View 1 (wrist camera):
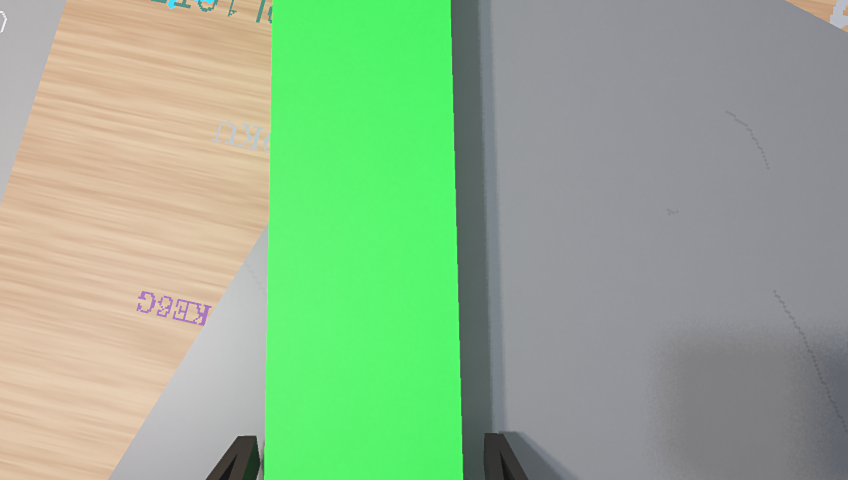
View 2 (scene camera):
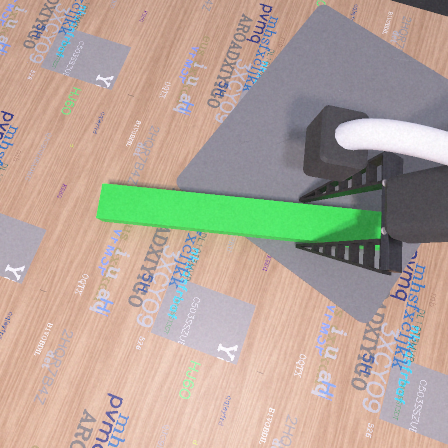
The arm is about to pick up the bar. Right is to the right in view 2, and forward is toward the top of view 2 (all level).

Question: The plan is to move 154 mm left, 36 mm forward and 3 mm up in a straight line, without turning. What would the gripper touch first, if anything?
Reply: The bar
